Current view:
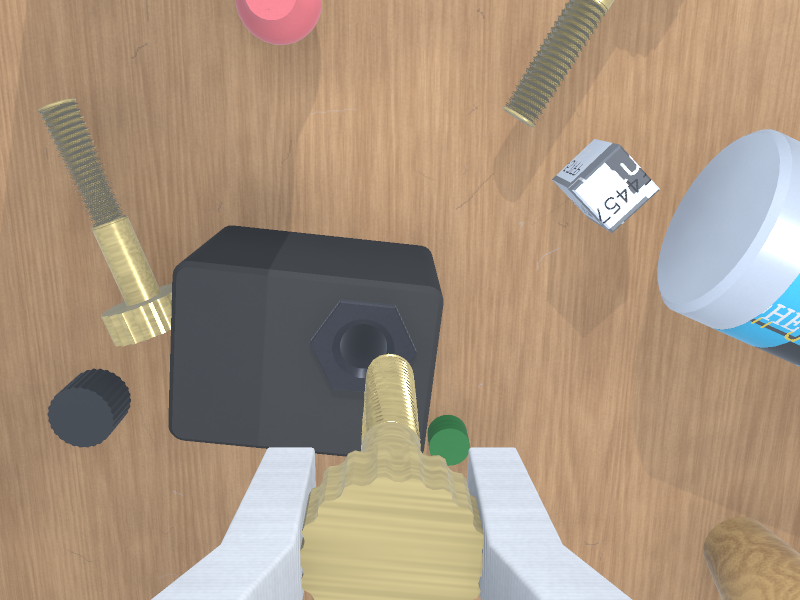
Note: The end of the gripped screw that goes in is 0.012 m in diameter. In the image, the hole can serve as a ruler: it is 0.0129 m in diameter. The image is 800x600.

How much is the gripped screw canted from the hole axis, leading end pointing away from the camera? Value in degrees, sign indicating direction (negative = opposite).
-0.3
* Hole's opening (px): [363, 349]
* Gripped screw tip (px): [389, 375]
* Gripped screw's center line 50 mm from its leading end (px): [391, 477]
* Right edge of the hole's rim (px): [387, 350]
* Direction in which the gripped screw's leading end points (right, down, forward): [-0.01, -0.28, 0.96]
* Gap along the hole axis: 18 mm
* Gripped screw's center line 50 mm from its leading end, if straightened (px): [389, 475]
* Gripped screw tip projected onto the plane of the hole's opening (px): [390, 351]
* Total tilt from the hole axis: 0.6°
